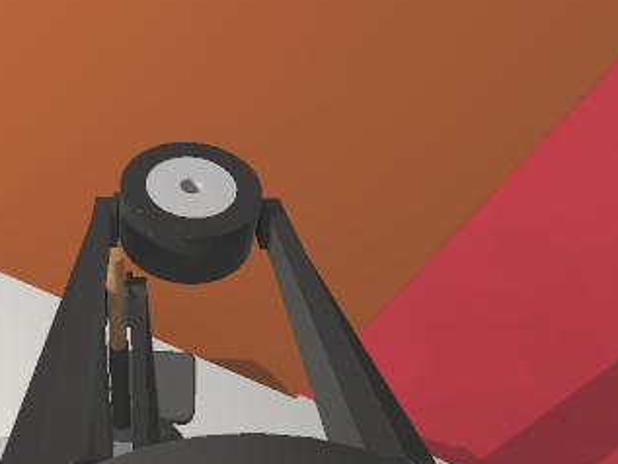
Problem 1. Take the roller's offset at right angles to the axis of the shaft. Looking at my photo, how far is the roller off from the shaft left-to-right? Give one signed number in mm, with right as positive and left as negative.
+21 mm
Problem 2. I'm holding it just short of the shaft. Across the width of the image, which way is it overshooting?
To the right.
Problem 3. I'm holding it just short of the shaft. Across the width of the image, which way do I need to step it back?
To the left.
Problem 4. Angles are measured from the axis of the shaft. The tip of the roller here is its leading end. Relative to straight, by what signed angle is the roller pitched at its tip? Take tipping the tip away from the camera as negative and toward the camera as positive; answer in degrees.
+2°
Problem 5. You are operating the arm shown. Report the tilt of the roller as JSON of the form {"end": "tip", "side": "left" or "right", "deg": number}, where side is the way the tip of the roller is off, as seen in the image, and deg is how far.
{"end": "tip", "side": "left", "deg": 3}
